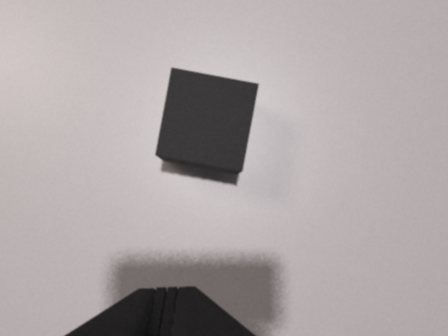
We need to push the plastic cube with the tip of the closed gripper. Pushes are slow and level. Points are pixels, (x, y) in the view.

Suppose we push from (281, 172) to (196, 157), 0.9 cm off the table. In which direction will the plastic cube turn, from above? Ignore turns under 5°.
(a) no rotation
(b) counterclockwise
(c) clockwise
c
